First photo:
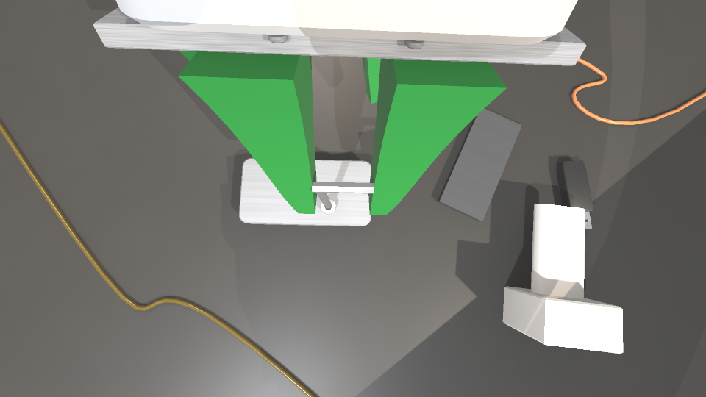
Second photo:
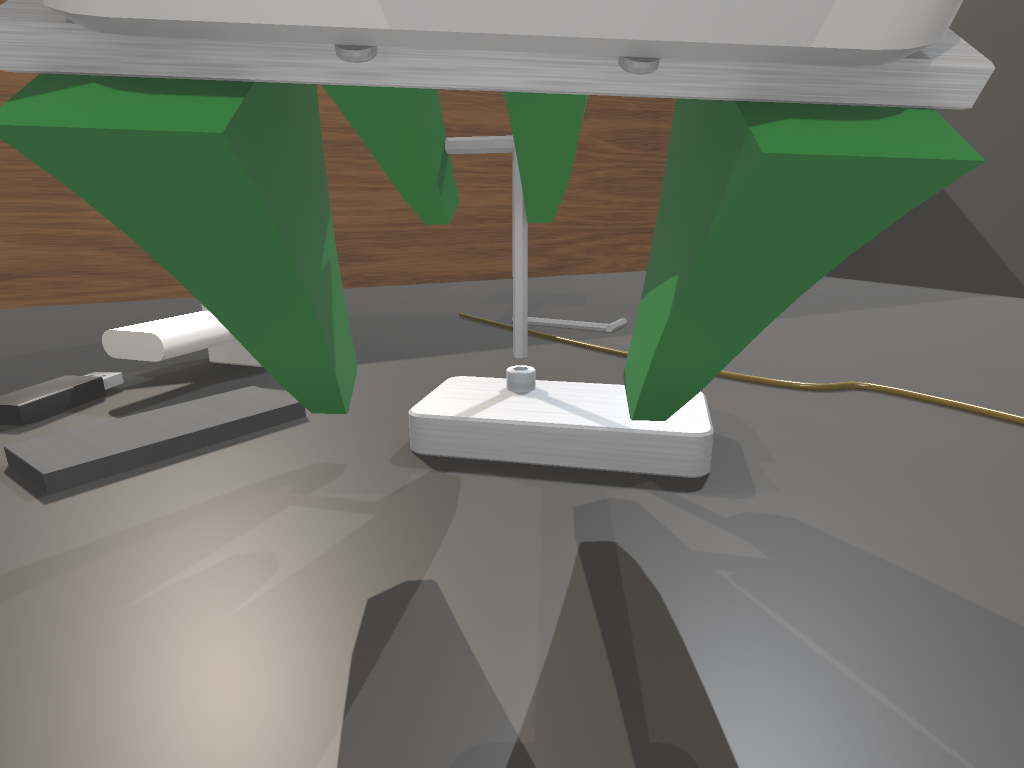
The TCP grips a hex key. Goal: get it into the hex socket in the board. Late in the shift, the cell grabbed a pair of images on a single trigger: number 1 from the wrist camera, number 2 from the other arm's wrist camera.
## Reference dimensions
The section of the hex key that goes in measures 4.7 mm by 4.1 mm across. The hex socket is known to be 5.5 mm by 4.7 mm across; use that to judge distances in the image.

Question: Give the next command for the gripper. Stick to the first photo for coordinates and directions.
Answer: It's lined up and straight, so guide it straight in.
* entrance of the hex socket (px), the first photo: (328, 206)
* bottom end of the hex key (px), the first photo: (328, 205)
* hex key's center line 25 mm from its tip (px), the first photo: (325, 199)
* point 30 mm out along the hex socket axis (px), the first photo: (324, 199)
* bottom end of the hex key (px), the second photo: (520, 357)
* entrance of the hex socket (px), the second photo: (520, 368)
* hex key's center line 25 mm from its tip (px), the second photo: (520, 278)
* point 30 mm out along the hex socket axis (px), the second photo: (520, 274)
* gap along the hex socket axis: 3.7 mm
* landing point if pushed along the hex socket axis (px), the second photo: (520, 368)
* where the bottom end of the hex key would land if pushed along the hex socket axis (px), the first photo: (328, 206)

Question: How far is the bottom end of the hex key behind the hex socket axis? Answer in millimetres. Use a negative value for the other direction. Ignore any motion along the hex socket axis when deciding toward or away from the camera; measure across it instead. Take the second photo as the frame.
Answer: 0.0
